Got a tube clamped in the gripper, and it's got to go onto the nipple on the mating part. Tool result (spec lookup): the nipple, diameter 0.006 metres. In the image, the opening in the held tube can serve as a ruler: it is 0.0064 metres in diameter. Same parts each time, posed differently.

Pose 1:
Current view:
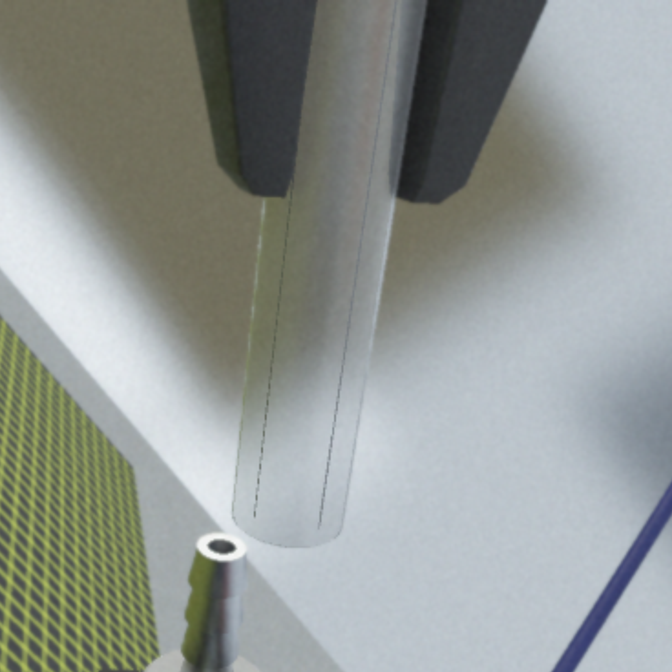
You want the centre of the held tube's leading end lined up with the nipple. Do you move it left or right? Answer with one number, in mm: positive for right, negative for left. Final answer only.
-5.9

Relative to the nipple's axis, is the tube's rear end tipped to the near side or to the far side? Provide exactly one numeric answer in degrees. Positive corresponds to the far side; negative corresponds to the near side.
0

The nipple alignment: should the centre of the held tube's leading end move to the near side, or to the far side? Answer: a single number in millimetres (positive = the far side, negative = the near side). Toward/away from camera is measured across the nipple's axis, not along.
0.5

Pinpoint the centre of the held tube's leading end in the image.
(287, 519)

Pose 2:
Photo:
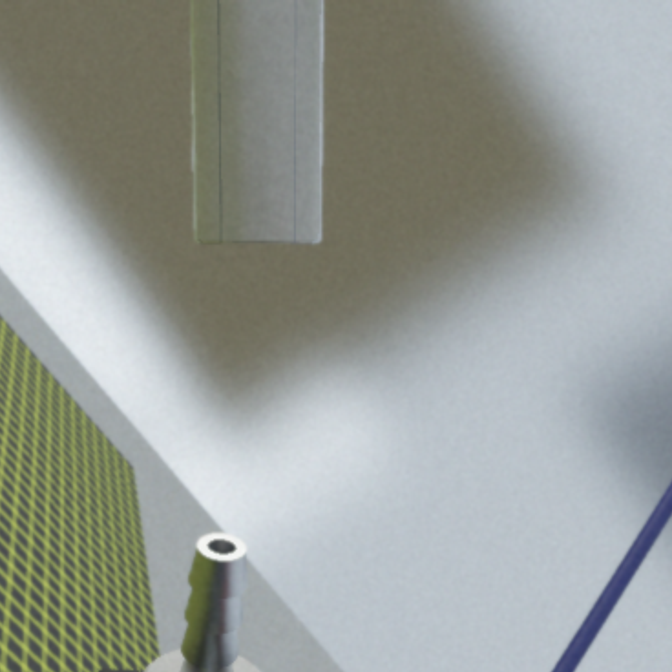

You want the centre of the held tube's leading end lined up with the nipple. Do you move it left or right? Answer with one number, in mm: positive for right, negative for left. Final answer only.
0.0

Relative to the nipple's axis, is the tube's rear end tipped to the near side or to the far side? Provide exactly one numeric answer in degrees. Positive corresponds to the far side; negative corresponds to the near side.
14

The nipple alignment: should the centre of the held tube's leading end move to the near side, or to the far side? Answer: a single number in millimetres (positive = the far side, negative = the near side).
0.0

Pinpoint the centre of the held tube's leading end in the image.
(257, 243)

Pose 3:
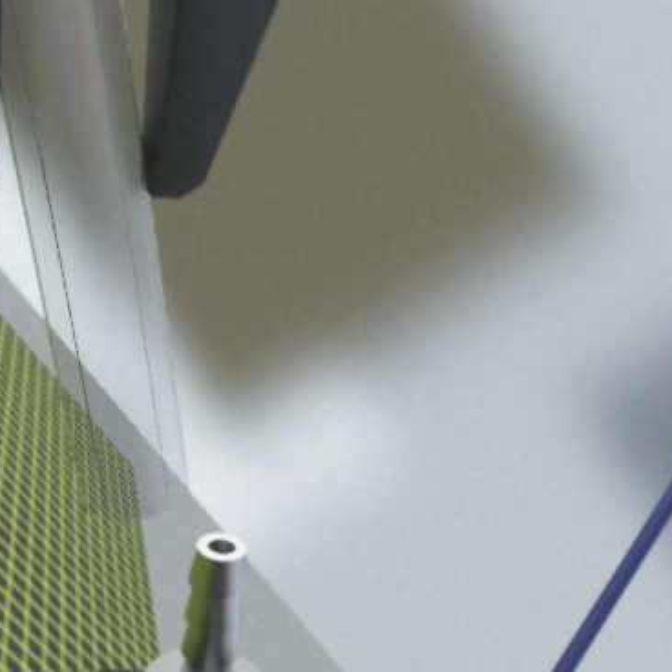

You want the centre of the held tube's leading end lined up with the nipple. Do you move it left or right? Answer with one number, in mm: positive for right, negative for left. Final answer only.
9.0

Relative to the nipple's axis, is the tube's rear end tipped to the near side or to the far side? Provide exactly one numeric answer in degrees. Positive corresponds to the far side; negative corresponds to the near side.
-4

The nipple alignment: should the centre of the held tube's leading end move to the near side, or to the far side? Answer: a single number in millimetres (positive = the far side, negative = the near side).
-4.6

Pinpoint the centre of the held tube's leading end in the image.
(135, 492)

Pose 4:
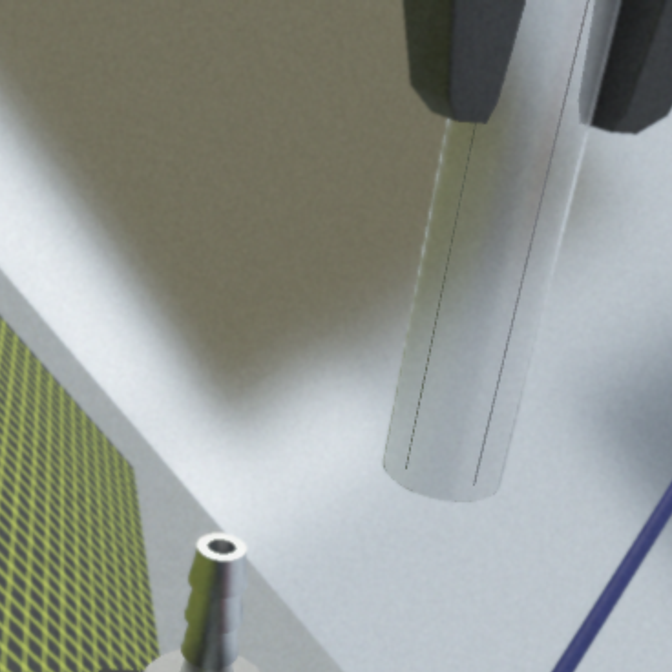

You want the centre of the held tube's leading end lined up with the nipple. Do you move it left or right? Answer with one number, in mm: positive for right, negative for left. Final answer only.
-19.1

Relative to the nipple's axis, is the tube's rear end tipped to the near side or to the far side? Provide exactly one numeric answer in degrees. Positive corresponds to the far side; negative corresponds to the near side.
0

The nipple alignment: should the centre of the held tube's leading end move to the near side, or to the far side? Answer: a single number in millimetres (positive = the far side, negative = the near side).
0.6

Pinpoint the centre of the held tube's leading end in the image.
(440, 474)
